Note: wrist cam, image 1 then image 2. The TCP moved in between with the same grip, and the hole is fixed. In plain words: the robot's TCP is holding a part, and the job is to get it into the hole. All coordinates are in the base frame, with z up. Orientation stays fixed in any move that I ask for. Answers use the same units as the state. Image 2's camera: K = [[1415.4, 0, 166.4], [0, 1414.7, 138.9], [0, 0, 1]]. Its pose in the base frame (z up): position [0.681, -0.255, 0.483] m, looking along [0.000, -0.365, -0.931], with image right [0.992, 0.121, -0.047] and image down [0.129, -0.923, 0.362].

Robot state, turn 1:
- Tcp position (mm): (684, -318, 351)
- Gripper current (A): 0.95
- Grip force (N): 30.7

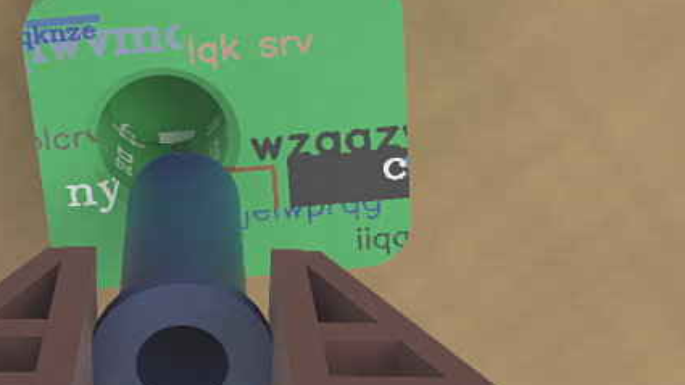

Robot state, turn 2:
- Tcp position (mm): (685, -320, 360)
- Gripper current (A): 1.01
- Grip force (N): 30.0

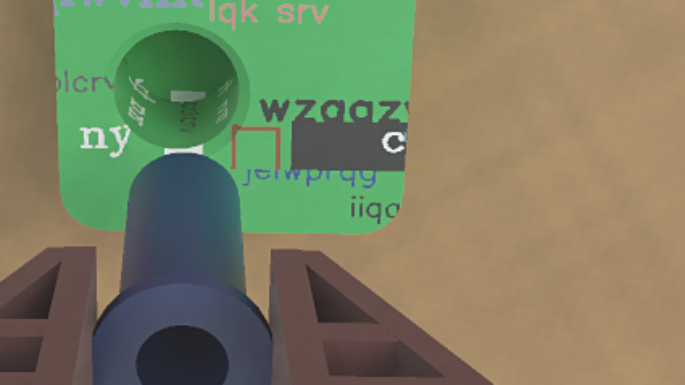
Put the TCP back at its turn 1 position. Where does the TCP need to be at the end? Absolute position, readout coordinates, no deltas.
(684, -318, 351)
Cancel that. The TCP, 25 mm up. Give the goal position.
(685, -320, 385)
